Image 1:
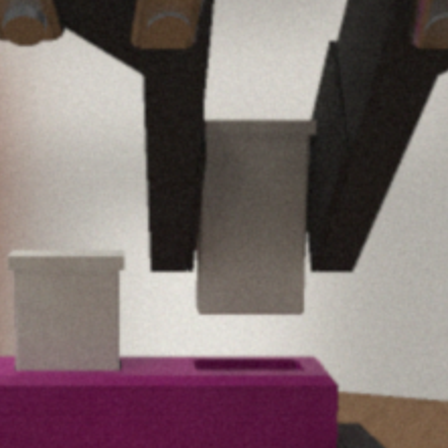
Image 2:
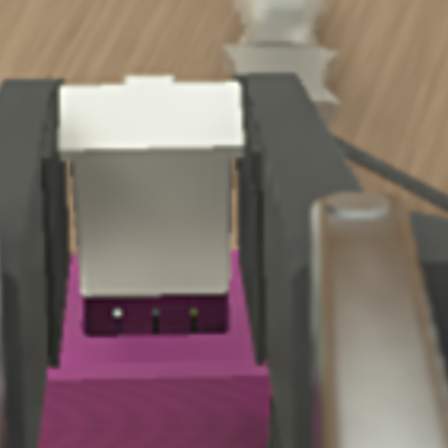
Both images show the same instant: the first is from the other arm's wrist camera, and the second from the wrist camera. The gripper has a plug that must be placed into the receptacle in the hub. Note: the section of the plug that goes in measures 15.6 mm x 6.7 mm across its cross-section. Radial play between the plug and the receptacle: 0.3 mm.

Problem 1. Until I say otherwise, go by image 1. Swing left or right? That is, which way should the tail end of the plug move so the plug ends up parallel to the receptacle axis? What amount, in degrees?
0.0°

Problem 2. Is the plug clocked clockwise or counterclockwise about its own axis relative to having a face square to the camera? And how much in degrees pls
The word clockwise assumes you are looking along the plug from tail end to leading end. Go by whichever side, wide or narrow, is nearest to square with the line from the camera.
6.8° counterclockwise
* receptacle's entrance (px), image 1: (247, 365)
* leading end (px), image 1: (248, 311)
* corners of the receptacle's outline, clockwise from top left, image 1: (192, 359), (297, 359), (305, 370), (195, 370)
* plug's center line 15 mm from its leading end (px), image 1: (251, 212)
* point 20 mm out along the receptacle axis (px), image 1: (250, 234)
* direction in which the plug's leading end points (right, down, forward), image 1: [0.00, 0.98, 0.19]
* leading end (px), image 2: (154, 267)
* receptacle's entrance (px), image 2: (155, 305)
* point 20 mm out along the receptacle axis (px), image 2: (152, 209)
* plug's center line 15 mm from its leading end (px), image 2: (152, 192)
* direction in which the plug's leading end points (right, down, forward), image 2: [0.04, 0.65, 0.76]
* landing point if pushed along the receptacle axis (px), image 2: (155, 305)
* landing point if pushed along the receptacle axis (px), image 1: (247, 365)
